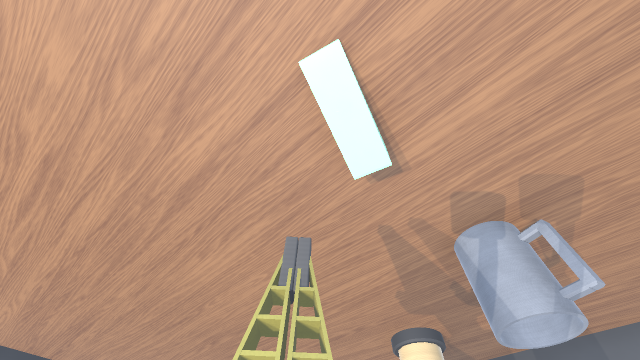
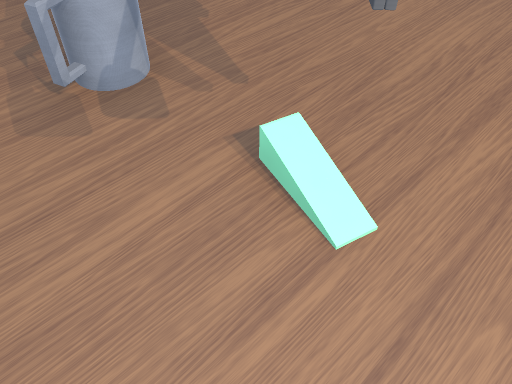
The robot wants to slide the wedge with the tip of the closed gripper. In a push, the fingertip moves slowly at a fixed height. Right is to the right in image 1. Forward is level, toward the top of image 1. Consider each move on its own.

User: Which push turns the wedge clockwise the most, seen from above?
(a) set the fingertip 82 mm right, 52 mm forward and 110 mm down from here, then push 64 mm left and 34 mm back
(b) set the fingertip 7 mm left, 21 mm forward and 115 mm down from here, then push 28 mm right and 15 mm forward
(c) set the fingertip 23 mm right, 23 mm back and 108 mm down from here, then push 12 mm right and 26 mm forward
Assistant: (b)

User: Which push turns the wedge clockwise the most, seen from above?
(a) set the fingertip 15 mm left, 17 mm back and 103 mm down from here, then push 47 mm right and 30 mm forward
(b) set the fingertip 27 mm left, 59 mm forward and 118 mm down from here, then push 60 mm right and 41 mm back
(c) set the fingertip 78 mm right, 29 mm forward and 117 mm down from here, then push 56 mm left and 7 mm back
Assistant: (b)

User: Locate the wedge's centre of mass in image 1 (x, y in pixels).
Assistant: (353, 126)

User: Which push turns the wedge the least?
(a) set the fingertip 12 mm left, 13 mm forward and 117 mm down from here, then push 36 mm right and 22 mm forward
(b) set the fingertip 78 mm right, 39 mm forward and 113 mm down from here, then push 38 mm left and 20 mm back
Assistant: (b)

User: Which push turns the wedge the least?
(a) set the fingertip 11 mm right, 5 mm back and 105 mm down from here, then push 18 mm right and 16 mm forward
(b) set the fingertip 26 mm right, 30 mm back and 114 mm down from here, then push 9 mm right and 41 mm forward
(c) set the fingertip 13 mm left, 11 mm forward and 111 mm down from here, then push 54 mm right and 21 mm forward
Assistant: (a)
